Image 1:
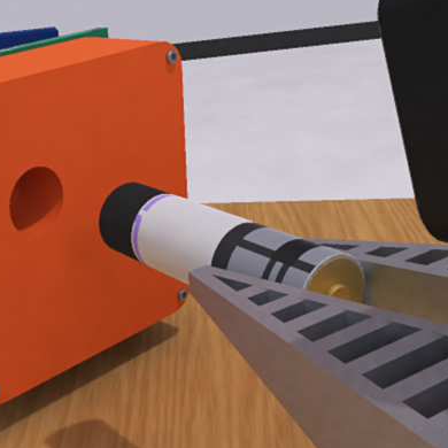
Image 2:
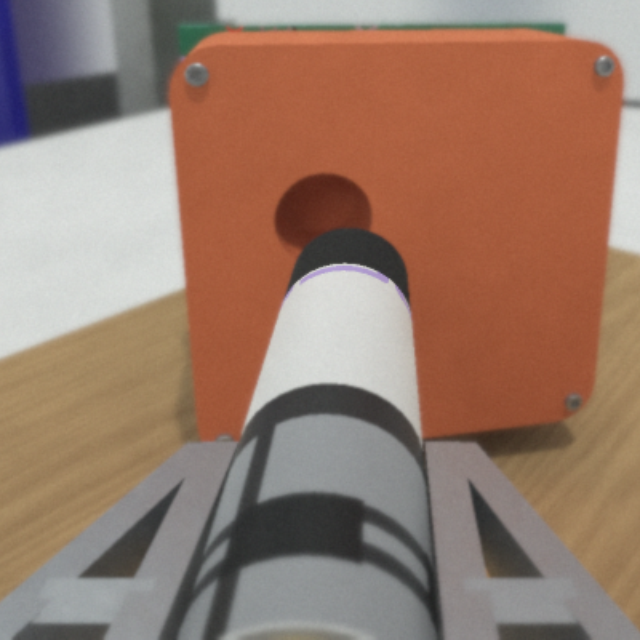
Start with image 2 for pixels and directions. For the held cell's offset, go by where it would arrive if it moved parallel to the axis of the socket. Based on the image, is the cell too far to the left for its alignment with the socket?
No
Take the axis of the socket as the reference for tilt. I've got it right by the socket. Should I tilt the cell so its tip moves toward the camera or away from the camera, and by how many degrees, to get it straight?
Tip toward the camera, 2°
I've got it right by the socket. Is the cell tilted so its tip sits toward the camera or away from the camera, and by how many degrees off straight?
Tip away from the camera, 2°
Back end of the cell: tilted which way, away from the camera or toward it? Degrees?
Toward the camera, 2°
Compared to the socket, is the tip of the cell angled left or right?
Right.
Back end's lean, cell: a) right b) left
b
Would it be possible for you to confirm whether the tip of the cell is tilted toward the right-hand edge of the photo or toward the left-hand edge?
It is tilted toward the right-hand edge.
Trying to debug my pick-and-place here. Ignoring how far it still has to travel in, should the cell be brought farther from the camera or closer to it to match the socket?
Farther
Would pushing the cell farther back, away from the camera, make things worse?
No
